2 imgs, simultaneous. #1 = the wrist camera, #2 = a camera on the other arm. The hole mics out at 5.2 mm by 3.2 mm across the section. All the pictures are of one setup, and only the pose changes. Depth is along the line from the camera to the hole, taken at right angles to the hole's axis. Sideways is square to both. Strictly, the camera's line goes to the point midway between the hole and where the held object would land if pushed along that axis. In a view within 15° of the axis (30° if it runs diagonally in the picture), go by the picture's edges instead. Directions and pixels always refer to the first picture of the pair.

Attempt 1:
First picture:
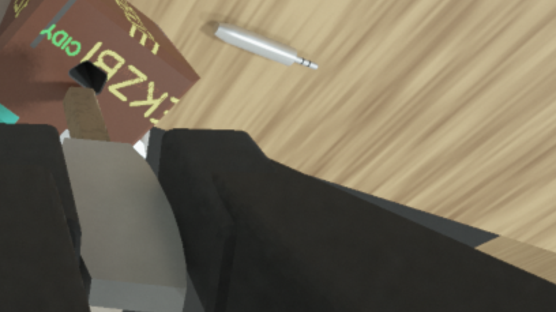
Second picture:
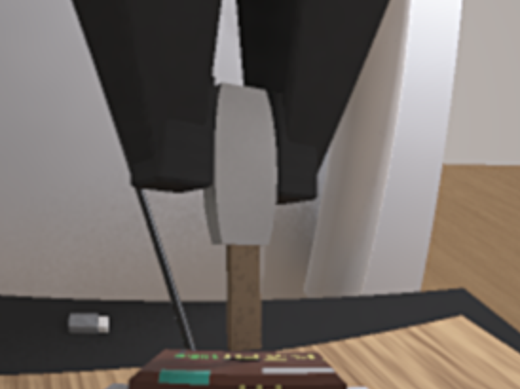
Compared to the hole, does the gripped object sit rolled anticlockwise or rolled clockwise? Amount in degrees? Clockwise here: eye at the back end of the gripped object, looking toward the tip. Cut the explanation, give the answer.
34 deg anticlockwise

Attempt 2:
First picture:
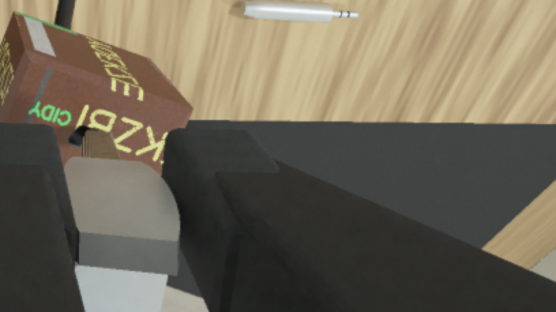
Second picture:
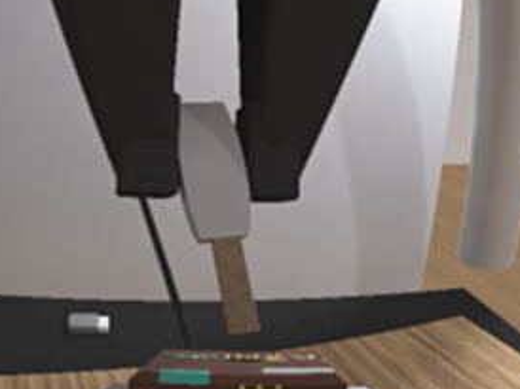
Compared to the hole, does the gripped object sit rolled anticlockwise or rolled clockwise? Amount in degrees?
19 deg anticlockwise
